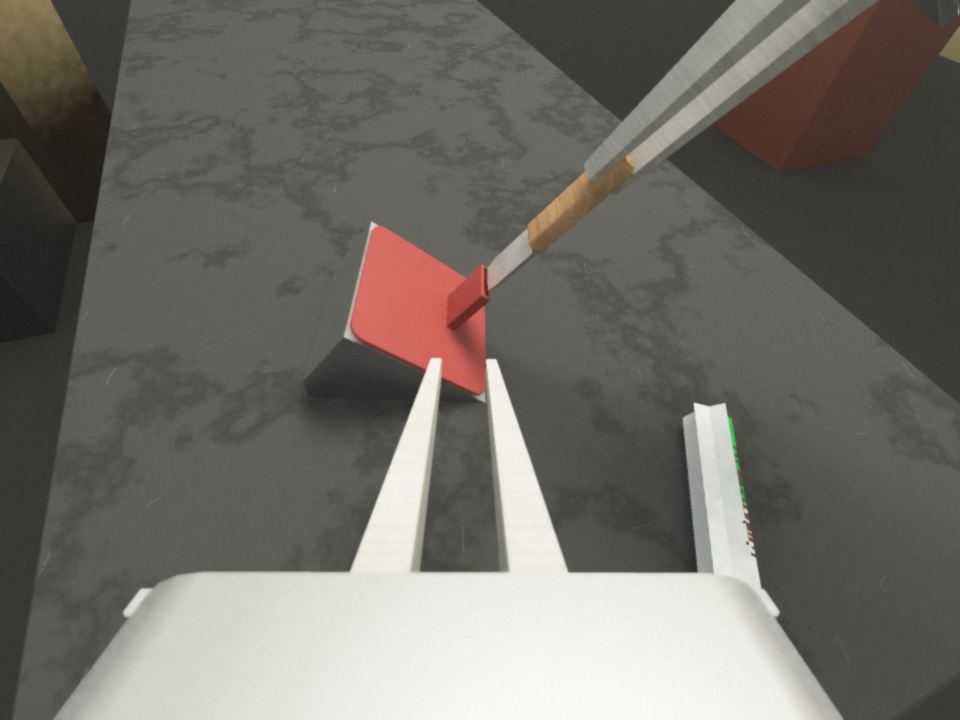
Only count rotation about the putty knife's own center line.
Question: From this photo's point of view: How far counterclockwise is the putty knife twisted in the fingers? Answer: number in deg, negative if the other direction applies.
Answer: -20
